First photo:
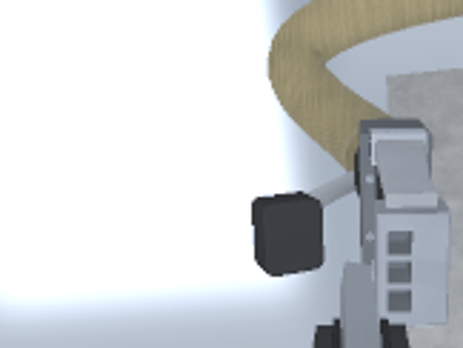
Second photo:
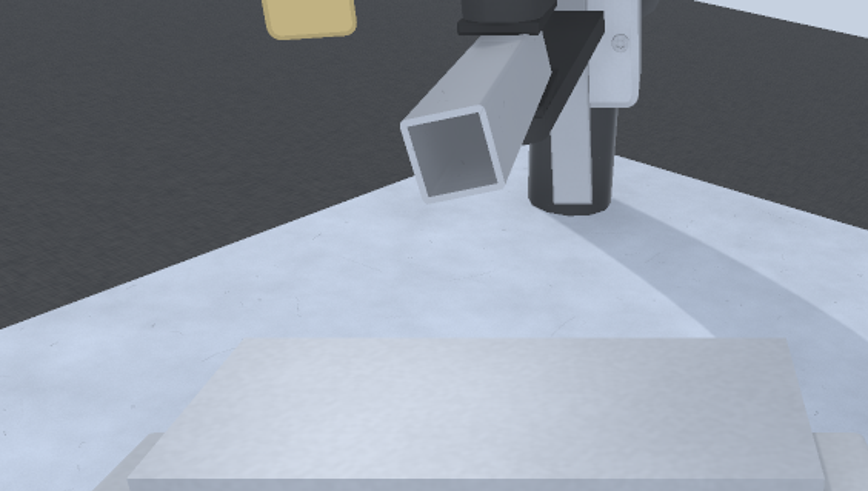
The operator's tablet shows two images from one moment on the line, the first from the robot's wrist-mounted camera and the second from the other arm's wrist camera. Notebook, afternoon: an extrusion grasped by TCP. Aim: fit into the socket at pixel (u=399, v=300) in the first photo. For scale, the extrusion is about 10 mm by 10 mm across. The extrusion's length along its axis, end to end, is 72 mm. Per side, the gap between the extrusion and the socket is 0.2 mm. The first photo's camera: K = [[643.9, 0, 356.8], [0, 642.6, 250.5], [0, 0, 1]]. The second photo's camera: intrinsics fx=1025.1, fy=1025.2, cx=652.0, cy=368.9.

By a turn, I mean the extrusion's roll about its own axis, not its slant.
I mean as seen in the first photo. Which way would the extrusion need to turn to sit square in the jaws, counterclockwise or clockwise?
counterclockwise

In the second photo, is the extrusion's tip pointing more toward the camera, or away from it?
toward
